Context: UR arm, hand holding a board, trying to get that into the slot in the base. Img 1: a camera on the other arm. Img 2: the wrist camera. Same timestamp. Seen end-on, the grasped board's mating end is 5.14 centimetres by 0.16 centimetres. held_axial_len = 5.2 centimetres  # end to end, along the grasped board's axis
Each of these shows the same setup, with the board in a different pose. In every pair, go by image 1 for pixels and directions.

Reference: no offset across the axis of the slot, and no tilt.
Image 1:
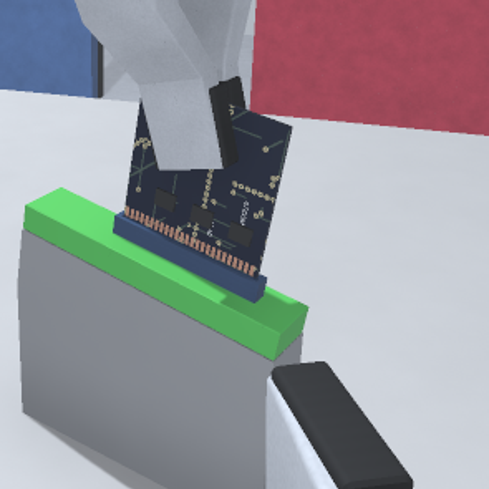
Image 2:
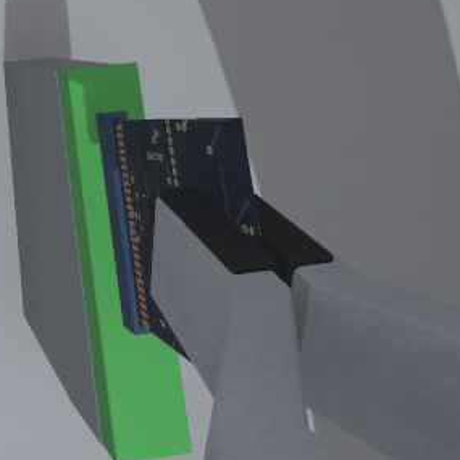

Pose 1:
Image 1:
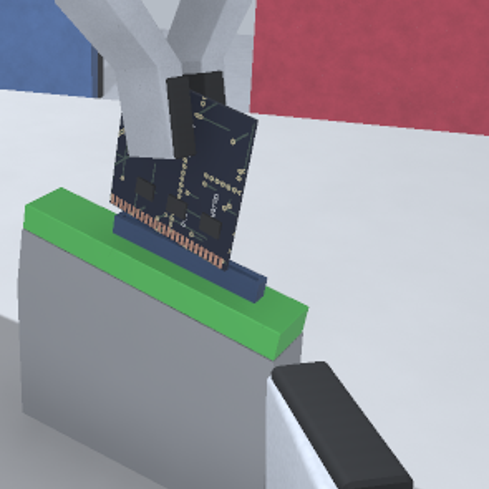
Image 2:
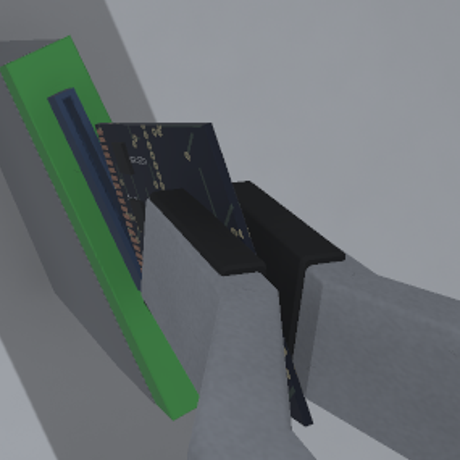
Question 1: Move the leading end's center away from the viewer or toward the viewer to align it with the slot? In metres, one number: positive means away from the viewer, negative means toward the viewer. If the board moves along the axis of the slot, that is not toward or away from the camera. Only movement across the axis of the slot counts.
-0.003
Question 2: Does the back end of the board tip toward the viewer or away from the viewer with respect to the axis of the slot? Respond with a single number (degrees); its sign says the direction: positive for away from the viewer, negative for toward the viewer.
0
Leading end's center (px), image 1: (165, 234)
